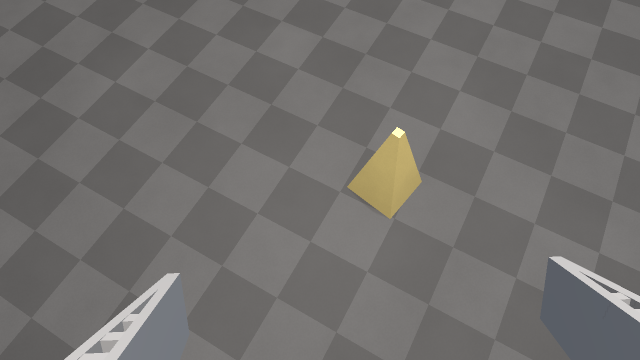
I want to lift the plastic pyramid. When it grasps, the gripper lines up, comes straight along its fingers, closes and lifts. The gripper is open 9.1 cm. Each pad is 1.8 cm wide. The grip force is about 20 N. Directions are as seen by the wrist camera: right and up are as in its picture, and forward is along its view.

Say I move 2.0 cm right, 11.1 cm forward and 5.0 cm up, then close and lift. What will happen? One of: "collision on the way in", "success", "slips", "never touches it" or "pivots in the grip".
success
